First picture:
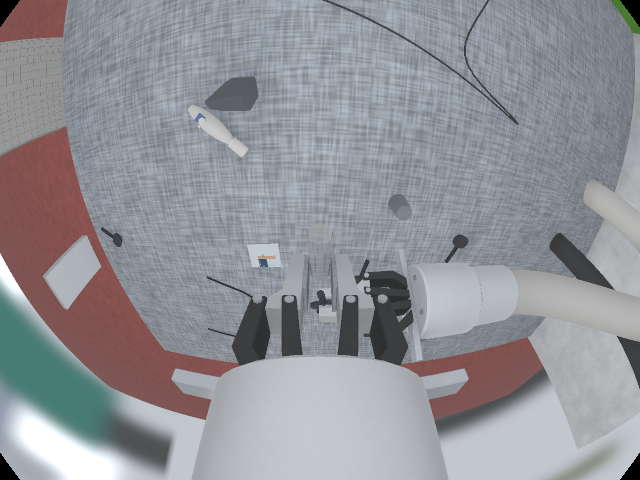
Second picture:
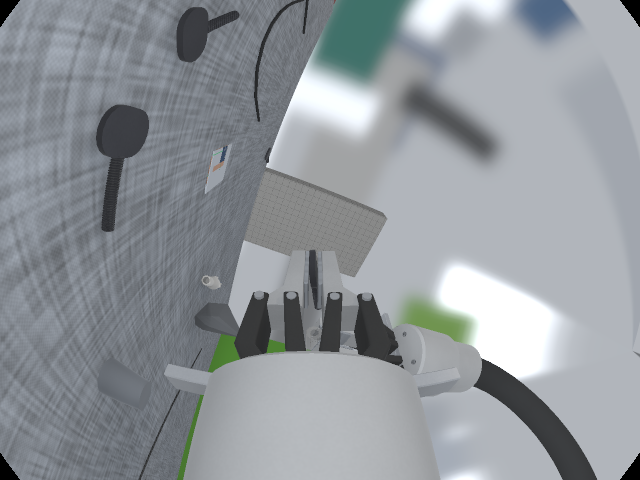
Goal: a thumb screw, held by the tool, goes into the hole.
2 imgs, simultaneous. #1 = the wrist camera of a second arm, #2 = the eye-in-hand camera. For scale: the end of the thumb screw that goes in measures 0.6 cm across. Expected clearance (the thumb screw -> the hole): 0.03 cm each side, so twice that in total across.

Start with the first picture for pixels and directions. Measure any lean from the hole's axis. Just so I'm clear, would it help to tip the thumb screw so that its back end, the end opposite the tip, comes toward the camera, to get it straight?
Yes
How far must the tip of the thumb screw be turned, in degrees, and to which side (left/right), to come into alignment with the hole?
5 degrees, right
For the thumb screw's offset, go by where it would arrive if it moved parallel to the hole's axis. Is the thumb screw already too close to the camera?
Yes
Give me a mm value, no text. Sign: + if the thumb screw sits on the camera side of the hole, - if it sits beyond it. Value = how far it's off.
2.8
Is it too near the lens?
Yes
